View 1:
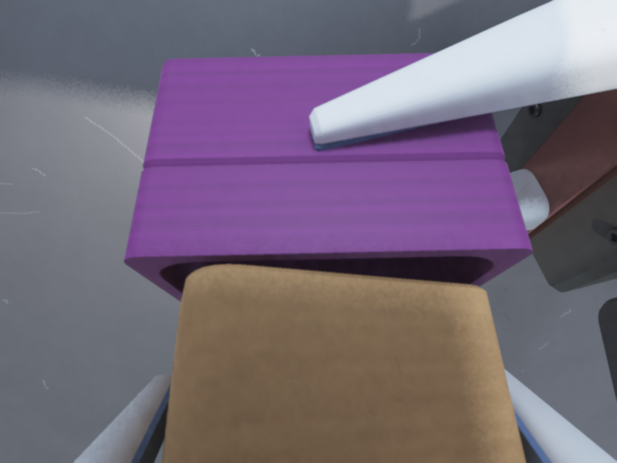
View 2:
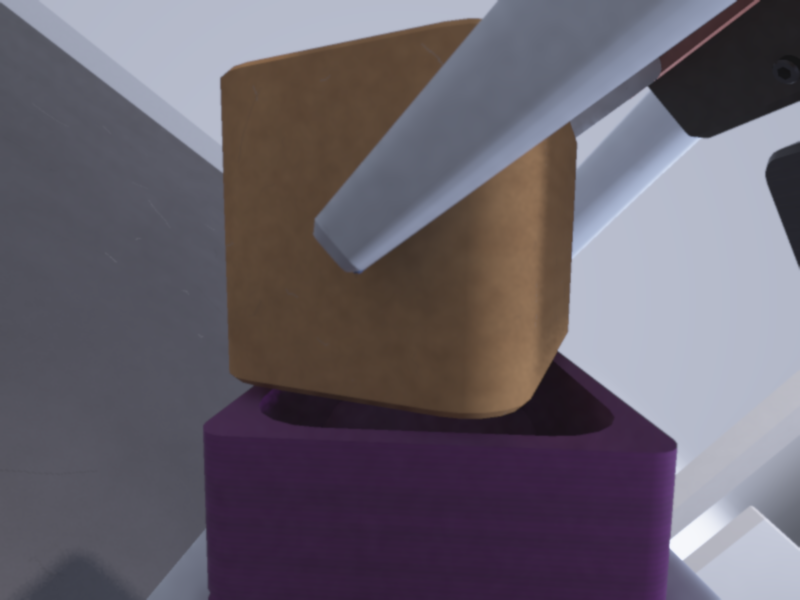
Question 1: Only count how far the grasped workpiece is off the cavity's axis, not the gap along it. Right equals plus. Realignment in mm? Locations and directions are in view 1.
-0.6 mm
